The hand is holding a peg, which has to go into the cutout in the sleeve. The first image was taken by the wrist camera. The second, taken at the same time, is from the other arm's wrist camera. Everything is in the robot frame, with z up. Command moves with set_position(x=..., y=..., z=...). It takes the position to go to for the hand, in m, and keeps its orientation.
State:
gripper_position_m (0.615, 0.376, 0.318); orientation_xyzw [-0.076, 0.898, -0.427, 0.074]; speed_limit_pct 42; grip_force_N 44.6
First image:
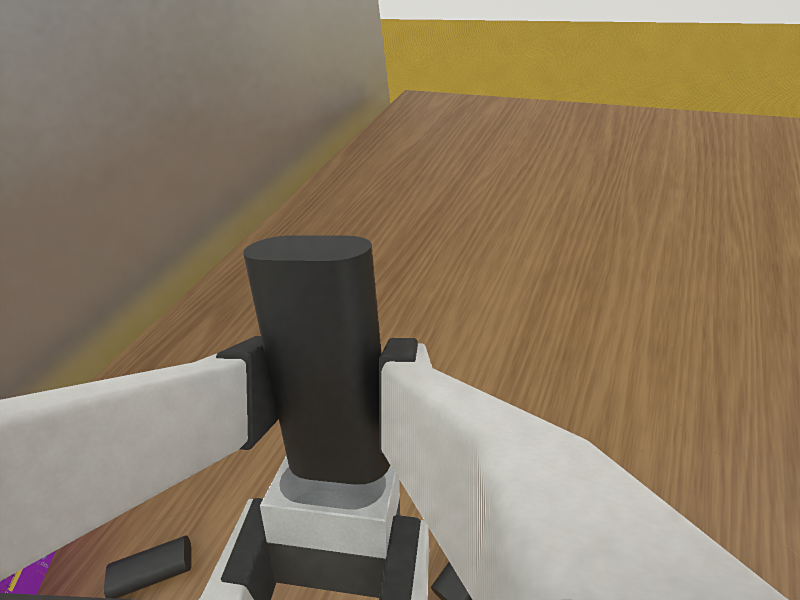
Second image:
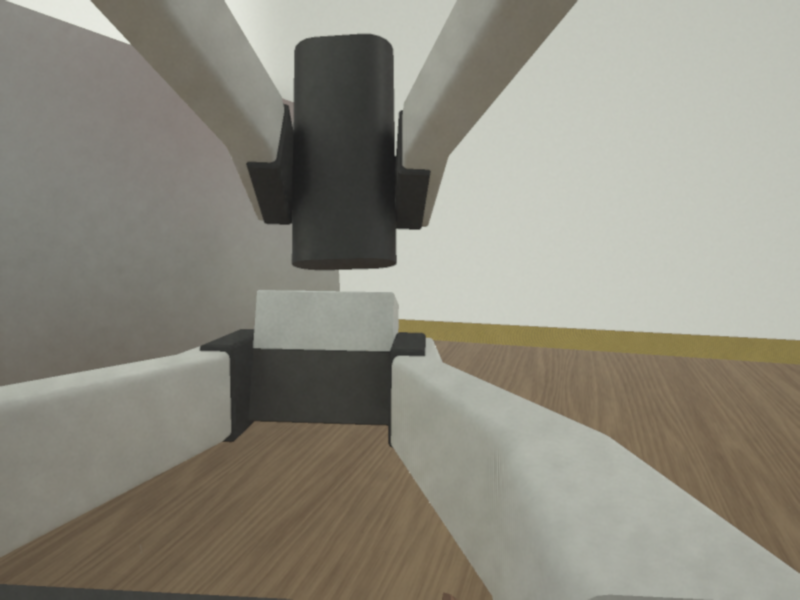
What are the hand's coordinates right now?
(0.615, 0.376, 0.318)

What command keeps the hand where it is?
set_position(x=0.615, y=0.376, z=0.318)

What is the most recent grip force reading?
44.6 N
